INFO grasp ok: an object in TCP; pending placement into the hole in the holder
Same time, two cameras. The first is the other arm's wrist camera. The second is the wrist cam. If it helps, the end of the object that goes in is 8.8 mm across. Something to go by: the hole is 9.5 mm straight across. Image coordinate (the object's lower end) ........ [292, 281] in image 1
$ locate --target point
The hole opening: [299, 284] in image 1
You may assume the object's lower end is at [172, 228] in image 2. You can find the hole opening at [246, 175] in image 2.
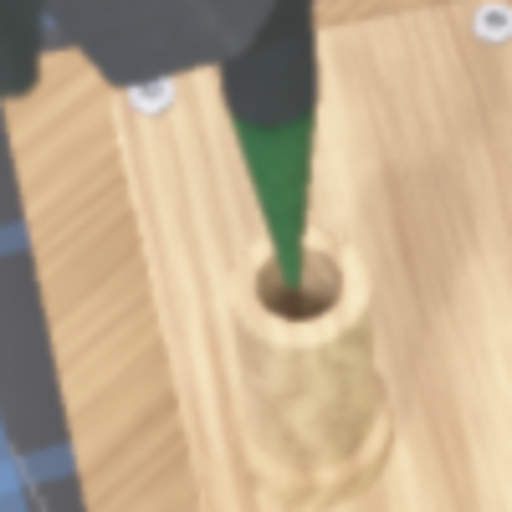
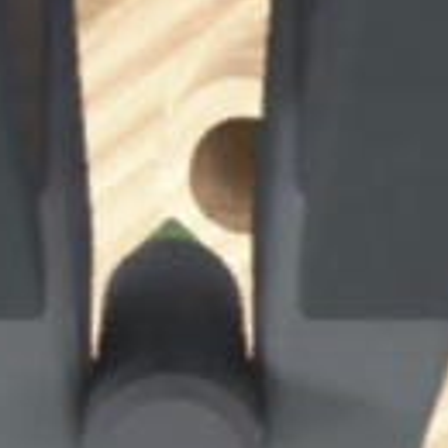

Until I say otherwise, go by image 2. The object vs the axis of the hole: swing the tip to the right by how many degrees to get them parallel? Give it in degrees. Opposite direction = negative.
6
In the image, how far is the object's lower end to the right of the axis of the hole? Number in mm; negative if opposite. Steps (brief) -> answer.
Tip at [172, 228], hole at [246, 175]
Gap along the axis ≈ 9.3 mm
Pushed straight in, it lands at [184, 199]
Its miss has a component of 61.8 px to the left
Scale that way ≈ 12.34 px/mm
Offset = 61.8 / 12.34 = 5.0 mm
Answer: -5.0
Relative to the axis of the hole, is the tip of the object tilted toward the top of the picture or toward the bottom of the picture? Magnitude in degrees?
4° down
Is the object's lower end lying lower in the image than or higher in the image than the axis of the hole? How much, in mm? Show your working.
Tip at [172, 228], hole at [246, 175]
Gap along the axis ≈ 9.3 mm
Pushed straight in, it lands at [184, 199]
Its miss has a component of 25.5 px toward the bottom of the picture
Scale that way ≈ 12.52 px/mm
Offset = 25.5 / 12.52 = 2.0 mm
Answer: 2.0 mm lower
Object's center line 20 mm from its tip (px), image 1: [278, 150]
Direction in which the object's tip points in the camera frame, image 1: [0.03, 0.56, 0.82]
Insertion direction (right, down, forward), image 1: [0.01, 0.46, 0.89]
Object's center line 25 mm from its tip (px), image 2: [172, 298]
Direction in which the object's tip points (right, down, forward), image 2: [0.00, -0.42, 0.91]
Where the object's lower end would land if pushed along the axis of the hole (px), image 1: [297, 328]
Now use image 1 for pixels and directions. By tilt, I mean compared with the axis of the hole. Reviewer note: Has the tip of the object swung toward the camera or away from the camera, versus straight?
The tip has swung 7° toward the camera.
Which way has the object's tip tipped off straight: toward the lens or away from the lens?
Toward the lens, by 7°.
